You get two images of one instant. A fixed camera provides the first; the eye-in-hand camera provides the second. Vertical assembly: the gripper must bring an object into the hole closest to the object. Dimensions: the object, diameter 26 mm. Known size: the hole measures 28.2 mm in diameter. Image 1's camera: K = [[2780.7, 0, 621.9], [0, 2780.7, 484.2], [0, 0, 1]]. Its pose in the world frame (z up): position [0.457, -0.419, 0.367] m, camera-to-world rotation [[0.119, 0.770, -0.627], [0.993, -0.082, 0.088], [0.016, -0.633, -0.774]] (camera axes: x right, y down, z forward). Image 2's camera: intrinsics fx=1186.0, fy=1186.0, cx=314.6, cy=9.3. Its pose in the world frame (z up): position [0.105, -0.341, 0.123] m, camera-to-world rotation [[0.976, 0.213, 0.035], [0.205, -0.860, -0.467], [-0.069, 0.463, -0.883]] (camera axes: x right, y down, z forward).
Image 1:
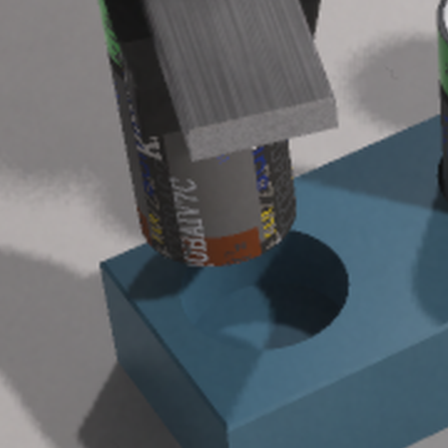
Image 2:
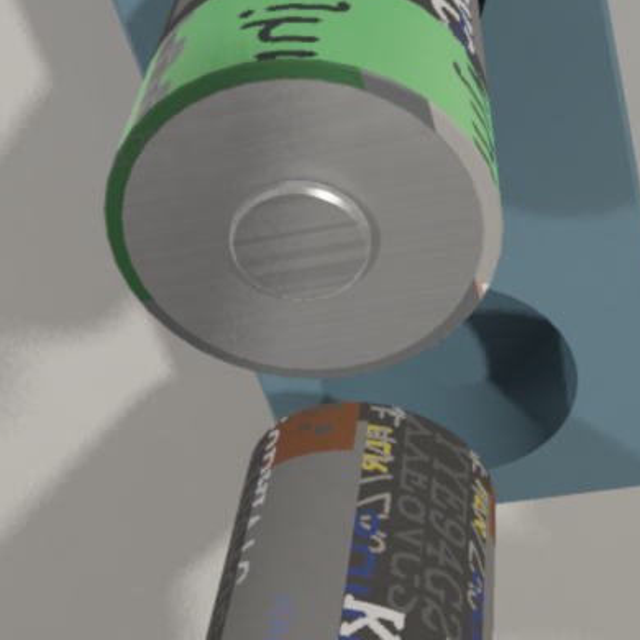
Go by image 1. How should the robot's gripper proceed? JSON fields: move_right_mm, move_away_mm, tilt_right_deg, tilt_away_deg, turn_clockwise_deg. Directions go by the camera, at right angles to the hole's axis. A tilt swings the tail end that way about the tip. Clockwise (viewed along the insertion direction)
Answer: {"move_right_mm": 6.1, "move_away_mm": -7.4, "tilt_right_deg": 1, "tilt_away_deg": -5, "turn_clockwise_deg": 0}
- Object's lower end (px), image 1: (218, 215)
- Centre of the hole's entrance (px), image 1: (265, 287)
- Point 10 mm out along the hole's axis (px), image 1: (259, 246)
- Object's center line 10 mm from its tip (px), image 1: (211, 169)
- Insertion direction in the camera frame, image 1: [-0.02, 0.63, 0.77]
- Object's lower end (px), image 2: (370, 490)
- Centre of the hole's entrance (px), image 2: (448, 383)
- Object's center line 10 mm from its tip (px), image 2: (359, 574)
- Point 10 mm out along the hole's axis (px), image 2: (451, 455)
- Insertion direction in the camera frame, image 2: [0.07, -0.46, 0.88]
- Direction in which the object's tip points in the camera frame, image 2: [0.15, -0.46, 0.87]
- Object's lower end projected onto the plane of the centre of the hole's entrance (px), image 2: (372, 411)
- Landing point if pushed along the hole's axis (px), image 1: (224, 260)
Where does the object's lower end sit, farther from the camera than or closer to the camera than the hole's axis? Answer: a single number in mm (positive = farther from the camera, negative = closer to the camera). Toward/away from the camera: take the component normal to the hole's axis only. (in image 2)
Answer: +5
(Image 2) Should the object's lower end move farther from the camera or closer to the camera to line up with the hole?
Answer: Closer
